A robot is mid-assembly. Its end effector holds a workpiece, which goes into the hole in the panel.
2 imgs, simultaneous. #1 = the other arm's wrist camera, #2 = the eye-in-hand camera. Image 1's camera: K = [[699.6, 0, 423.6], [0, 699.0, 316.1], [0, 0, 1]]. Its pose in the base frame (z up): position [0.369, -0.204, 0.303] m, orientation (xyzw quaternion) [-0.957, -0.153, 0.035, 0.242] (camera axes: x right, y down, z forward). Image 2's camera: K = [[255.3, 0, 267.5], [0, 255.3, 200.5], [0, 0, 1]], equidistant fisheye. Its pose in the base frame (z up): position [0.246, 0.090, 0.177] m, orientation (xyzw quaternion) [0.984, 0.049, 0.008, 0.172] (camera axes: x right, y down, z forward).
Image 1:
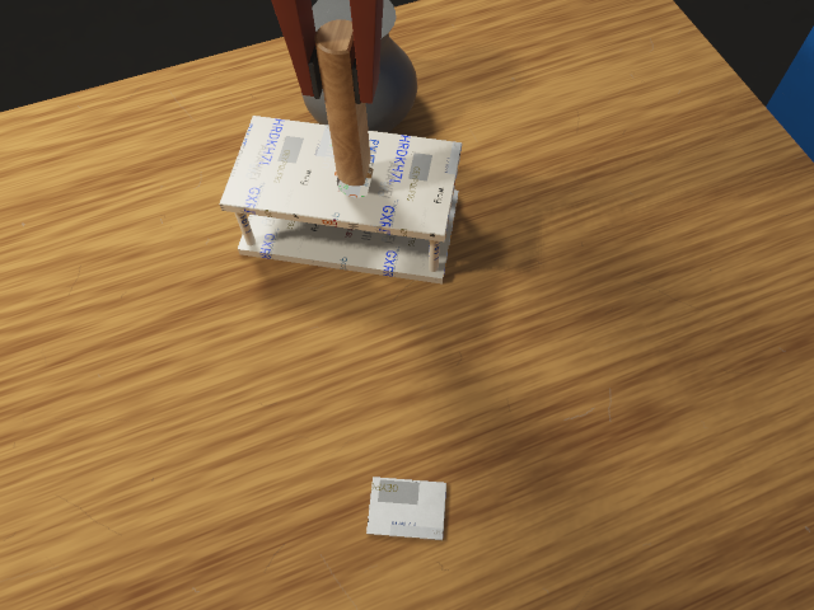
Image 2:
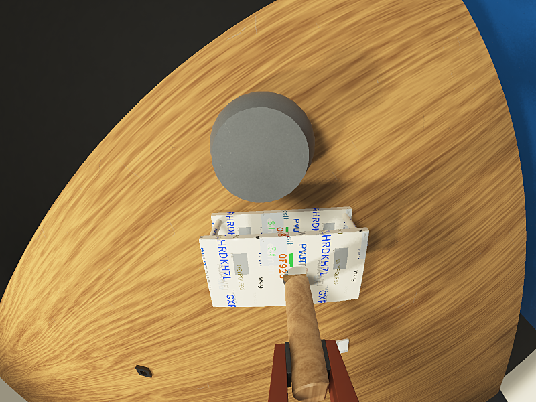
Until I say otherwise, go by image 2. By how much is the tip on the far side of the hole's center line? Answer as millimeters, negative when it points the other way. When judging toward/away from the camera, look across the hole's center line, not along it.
0.7
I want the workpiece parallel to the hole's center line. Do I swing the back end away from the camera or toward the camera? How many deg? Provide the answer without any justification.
0°
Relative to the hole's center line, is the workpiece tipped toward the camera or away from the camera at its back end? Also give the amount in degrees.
0°
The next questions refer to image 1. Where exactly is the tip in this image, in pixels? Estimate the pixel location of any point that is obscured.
(356,171)
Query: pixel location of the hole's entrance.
(357,180)
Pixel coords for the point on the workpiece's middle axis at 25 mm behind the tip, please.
(351,133)
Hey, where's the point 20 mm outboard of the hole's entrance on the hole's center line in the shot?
(354,151)
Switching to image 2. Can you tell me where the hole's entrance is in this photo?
(297,278)
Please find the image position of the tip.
(299,286)
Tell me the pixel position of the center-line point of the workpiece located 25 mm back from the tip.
(303,313)
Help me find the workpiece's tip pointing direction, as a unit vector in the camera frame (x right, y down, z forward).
[0.00, -0.34, 0.94]
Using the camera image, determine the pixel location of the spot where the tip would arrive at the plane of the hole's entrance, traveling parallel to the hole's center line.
(297,279)
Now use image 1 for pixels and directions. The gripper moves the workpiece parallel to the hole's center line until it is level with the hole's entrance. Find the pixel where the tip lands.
(357,181)
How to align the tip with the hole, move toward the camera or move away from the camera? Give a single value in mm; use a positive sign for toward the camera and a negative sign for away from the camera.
-0.7
